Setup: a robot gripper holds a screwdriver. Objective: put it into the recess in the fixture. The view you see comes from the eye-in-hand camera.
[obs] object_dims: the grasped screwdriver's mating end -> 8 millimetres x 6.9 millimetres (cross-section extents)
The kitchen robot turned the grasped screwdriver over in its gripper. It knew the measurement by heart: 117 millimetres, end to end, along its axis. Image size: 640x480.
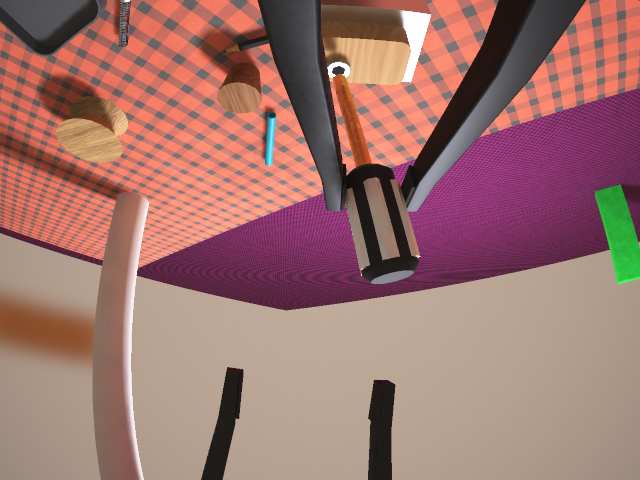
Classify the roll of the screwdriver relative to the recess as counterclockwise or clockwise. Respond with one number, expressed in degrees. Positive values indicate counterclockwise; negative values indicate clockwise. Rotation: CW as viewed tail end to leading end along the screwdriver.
2
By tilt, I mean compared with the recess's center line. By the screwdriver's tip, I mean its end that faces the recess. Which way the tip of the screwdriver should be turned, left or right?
It should be turned to the right.
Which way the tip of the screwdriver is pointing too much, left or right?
It points too much to the left.
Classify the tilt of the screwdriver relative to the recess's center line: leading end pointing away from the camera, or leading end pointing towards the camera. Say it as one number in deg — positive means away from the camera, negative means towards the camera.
-1
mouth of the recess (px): (338, 70)
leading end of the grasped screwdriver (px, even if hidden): (338, 78)
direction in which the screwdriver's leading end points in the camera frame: [-0.17, -0.92, 0.36]
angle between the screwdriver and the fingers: 90°
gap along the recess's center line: 0.0077 m
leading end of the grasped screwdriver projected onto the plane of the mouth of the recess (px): (338, 69)
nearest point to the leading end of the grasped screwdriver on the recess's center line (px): (338, 79)
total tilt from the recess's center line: 10°
